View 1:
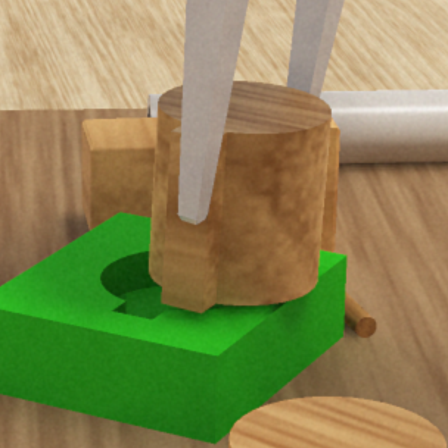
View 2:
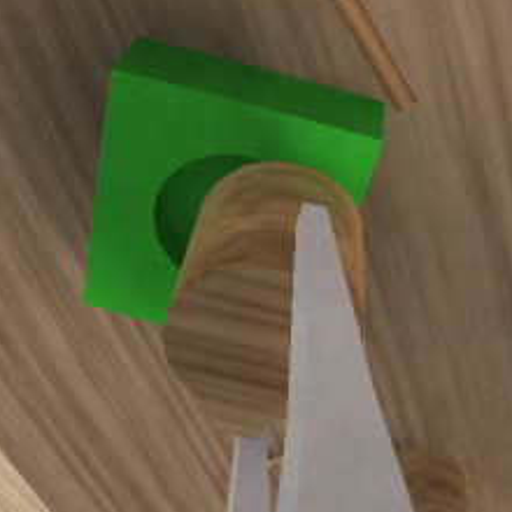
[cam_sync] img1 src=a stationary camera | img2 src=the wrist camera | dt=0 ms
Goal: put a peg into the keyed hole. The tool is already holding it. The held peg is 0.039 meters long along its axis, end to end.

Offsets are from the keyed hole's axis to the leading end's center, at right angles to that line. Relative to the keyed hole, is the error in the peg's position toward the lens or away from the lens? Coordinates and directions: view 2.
Toward the lens
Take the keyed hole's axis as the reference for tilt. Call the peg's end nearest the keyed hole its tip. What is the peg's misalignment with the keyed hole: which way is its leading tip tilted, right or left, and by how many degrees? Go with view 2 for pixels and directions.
Left, 2.1 degrees
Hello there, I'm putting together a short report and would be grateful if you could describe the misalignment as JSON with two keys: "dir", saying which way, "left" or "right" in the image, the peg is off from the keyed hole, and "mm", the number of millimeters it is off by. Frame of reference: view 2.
{"dir": "right", "mm": 10.6}
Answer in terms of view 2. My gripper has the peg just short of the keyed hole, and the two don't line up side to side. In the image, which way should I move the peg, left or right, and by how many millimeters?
Left, 10.6 mm
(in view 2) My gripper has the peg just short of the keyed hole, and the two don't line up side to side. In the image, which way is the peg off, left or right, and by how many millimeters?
Right, 10.6 mm
